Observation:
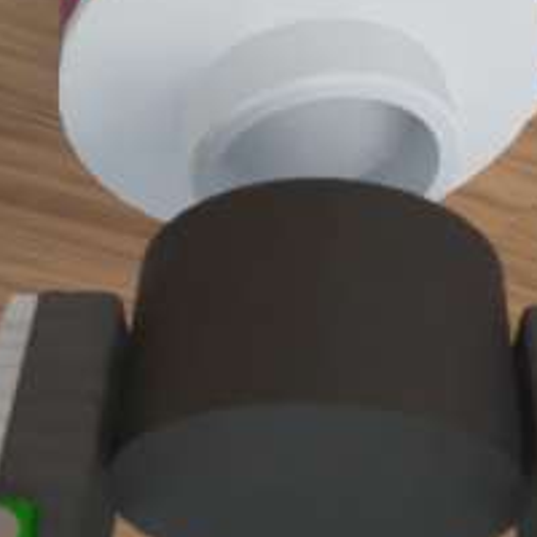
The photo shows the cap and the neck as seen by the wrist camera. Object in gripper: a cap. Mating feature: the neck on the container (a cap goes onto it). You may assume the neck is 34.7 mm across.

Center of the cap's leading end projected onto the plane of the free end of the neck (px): [300, 166]
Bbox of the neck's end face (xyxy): [193, 82, 459, 253]
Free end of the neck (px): [327, 175]
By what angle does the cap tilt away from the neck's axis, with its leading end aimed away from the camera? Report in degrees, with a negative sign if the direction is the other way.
1
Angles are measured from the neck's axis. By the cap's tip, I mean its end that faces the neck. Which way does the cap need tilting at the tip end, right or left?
Left
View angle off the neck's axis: 52 degrees
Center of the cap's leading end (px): [321, 288]
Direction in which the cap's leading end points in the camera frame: [0.03, -0.73, 0.69]
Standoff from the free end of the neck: 1.76 cm
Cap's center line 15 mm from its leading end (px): [318, 415]
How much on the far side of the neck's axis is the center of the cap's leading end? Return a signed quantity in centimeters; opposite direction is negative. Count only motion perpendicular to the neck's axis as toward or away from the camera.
-0.28
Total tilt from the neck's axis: 10 degrees
